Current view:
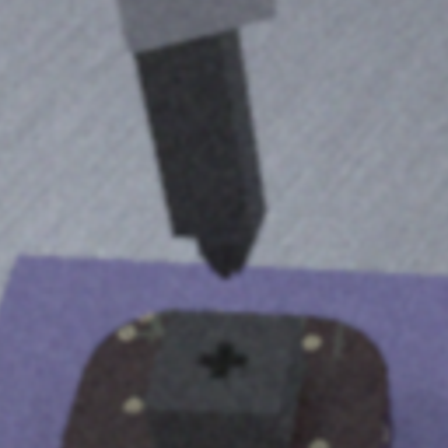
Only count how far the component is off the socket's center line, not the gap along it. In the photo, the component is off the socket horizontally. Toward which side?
The right side
